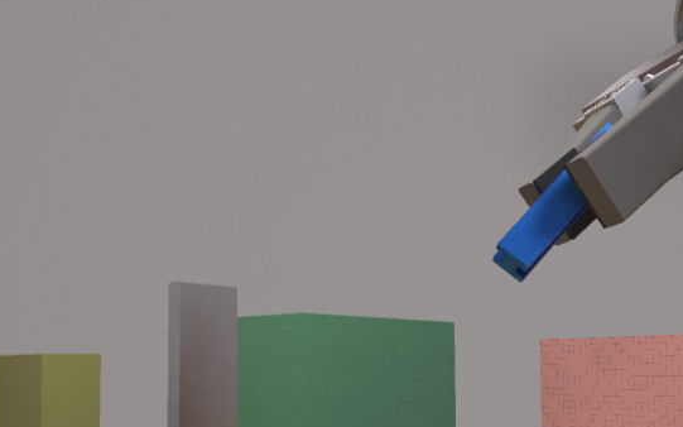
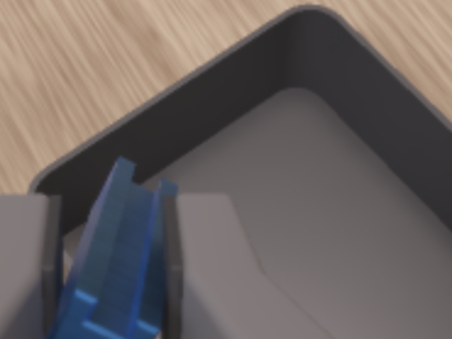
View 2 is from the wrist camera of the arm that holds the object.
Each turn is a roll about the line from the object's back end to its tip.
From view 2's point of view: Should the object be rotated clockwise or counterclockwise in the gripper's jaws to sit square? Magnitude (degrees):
Counterclockwise, 26 deg
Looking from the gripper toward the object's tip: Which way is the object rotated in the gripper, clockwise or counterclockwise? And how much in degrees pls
Clockwise, 26 deg
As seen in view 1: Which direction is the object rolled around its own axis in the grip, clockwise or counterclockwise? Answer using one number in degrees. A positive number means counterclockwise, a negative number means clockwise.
26
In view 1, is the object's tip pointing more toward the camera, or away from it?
Toward
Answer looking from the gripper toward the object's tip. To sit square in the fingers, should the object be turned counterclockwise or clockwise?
Counterclockwise
